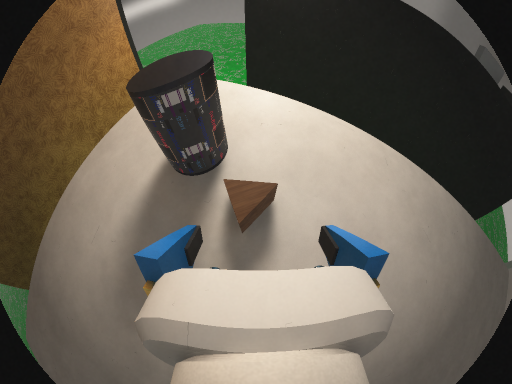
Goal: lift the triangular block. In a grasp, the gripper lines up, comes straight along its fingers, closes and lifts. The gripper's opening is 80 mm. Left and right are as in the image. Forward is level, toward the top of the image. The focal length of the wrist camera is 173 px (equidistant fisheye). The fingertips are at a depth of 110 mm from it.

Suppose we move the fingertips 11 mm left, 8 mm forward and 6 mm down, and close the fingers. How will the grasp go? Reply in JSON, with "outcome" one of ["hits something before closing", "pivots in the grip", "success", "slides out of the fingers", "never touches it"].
{"outcome": "never touches it"}
